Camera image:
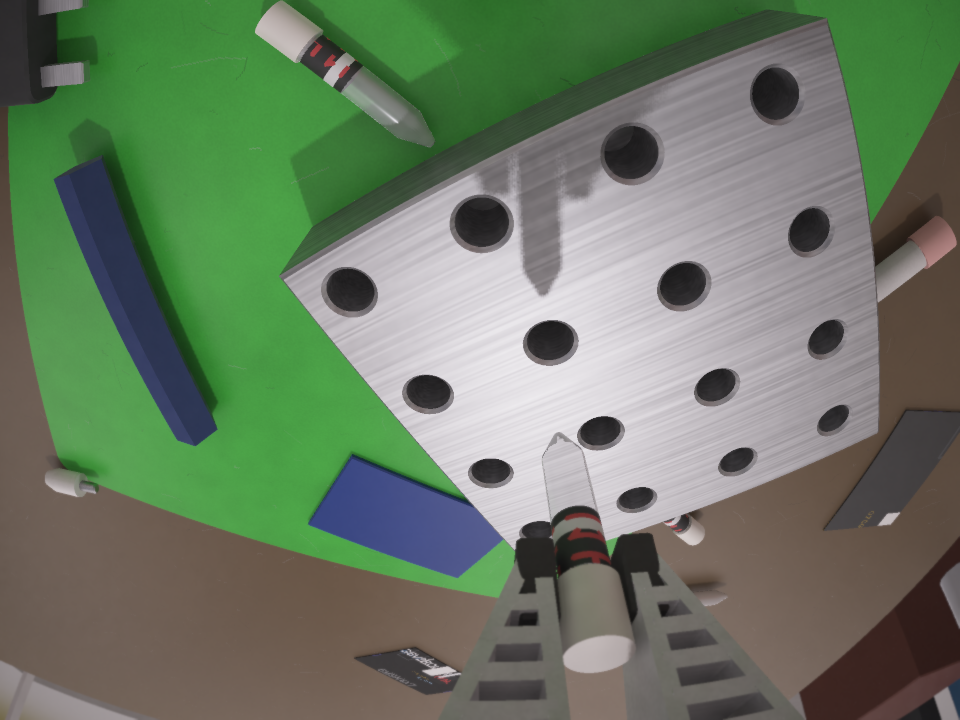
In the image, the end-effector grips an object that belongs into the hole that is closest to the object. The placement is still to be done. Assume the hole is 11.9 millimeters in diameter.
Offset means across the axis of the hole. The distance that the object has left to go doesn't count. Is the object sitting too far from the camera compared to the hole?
Yes
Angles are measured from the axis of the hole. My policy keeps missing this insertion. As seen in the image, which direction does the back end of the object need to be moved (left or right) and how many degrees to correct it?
Left, 2.6 degrees
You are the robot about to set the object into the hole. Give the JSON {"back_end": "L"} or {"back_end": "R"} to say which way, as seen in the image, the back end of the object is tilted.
{"back_end": "R"}
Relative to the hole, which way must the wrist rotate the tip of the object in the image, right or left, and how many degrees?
Right, 2.6 degrees
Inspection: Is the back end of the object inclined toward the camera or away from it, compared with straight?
The back end is inclined 8.4° toward the camera.
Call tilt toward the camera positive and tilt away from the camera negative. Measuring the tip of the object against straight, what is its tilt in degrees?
-8.4°
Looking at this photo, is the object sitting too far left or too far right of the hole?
It's sitting too far left.
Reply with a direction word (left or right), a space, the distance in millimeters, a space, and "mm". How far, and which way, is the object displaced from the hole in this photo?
left 1.2 mm
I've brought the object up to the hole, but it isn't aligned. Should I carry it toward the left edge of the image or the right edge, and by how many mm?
The right edge, 1.2 mm
